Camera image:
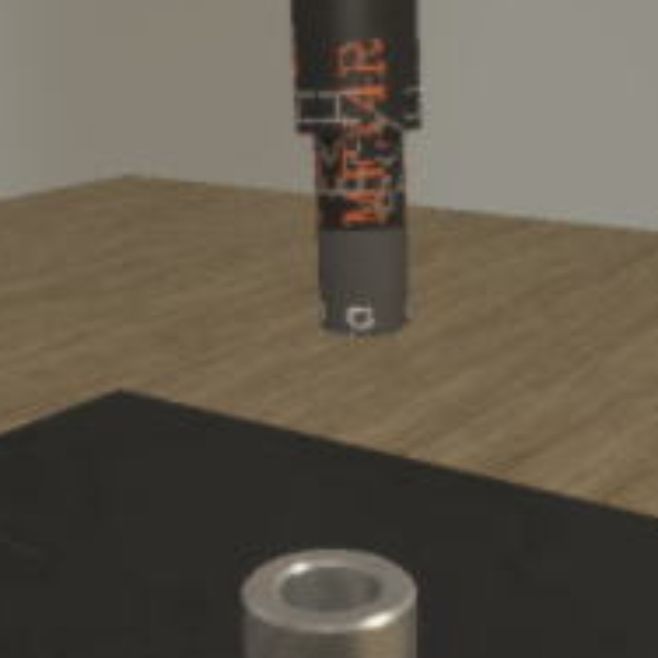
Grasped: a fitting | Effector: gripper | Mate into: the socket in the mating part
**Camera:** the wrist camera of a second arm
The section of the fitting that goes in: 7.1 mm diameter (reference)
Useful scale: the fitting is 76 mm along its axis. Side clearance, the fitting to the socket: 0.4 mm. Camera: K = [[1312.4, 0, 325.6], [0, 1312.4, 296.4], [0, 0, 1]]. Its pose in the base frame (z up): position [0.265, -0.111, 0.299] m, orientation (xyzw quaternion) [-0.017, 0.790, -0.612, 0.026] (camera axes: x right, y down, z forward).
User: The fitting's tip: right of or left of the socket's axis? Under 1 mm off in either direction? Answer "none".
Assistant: right
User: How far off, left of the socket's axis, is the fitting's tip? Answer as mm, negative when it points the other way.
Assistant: -3.1
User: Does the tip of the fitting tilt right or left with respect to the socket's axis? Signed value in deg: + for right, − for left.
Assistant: 1
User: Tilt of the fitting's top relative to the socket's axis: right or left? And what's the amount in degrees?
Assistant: 1° left
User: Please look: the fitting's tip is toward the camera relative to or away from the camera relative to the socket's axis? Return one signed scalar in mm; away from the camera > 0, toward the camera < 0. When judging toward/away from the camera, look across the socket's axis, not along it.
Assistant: 8.7
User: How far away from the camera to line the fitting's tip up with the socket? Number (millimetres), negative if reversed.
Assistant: -8.7
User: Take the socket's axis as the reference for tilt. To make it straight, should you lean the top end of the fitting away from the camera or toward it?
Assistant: toward
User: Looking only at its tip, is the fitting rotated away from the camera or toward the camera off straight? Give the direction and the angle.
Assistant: Toward the camera, 4°
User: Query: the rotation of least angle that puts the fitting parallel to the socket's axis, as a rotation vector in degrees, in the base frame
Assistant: [-4, -2, 0]
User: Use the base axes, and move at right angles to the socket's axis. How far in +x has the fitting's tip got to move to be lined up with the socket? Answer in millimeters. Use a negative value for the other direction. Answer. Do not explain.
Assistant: 2.7
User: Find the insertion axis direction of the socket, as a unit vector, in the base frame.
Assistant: [0.00, 0.00, -1.00]
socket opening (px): (328, 584)
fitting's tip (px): (365, 327)
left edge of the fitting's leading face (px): (321, 329)
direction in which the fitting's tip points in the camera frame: [0.04, 0.98, 0.18]
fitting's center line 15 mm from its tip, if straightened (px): (363, 139)
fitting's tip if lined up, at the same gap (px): (325, 360)
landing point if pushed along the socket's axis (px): (367, 536)
